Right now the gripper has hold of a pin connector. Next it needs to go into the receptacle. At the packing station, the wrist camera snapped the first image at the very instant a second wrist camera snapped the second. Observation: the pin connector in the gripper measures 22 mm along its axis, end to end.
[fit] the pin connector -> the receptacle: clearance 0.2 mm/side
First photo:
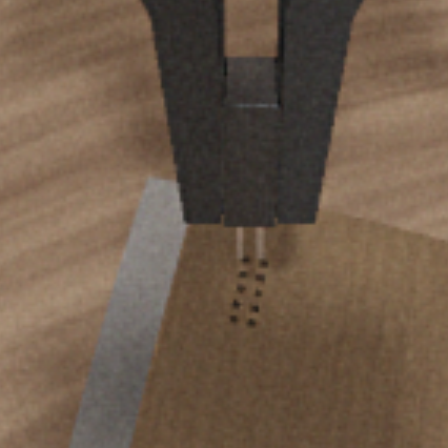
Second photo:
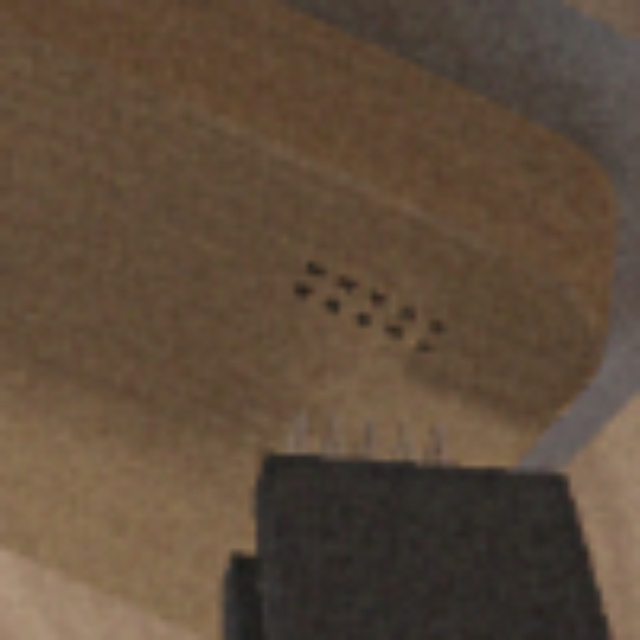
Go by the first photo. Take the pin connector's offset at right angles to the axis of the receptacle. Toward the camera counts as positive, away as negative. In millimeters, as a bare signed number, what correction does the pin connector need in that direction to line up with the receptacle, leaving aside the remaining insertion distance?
1.6

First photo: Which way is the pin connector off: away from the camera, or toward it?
away

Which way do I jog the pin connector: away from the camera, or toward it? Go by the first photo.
toward

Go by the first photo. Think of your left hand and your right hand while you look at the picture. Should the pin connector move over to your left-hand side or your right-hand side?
It should move over to the right-hand side.

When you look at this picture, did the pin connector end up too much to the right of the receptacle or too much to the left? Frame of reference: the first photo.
left

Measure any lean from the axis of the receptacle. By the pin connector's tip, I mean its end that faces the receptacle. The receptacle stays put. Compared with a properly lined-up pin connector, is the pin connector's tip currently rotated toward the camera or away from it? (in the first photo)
The tip is rotated 18° toward the camera.

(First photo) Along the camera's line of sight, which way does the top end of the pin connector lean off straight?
Away from the camera

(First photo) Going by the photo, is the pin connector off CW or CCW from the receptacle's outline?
It's off 9° CCW.

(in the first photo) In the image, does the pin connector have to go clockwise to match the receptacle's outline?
Yes.

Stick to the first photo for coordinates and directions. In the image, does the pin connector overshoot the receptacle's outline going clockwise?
No.

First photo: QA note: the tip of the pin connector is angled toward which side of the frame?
Right
